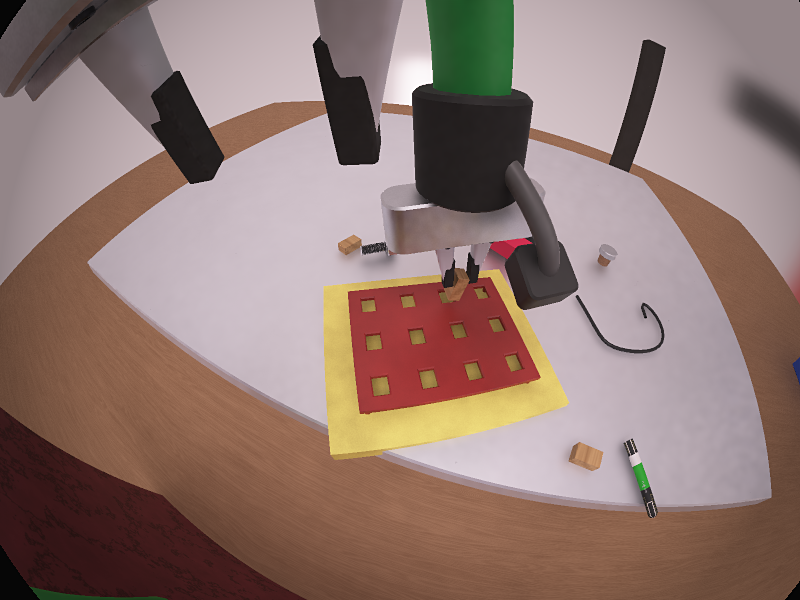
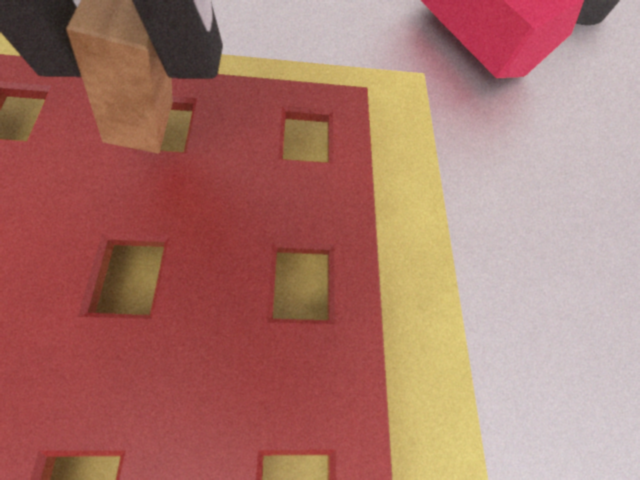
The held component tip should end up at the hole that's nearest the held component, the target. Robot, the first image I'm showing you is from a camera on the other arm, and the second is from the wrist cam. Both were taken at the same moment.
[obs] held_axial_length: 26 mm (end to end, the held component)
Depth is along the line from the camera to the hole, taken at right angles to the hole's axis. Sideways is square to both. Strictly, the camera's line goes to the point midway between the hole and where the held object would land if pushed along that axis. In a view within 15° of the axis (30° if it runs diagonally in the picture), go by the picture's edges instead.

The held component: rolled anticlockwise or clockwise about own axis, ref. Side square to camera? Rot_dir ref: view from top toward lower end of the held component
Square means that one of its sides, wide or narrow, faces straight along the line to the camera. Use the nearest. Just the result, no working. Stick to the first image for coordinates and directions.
anticlockwise

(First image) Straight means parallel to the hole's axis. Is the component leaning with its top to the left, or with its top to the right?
Top to the right

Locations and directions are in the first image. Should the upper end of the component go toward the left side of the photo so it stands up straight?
Yes

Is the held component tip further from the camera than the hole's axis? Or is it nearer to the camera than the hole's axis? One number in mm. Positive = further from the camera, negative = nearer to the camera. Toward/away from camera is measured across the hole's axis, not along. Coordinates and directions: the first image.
-9

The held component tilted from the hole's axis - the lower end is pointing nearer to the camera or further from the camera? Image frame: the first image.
nearer

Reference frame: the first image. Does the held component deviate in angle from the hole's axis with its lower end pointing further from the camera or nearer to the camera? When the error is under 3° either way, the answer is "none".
nearer
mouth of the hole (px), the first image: (446, 295)
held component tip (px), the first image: (451, 295)
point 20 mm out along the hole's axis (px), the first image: (449, 280)
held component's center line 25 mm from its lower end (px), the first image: (461, 274)
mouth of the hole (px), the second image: (163, 122)
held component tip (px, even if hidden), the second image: (140, 122)
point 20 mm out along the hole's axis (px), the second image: (135, 53)
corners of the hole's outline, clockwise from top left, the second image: (146, 96), (192, 100), (182, 149), (132, 145)
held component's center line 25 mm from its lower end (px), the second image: (121, 12)
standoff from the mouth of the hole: 11 mm
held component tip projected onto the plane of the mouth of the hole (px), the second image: (156, 154)
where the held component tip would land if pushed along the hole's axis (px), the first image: (449, 303)

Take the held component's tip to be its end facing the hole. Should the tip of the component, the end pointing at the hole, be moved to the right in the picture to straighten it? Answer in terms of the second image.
Yes

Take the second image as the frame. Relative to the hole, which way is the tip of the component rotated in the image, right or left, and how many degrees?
Left, 12 degrees
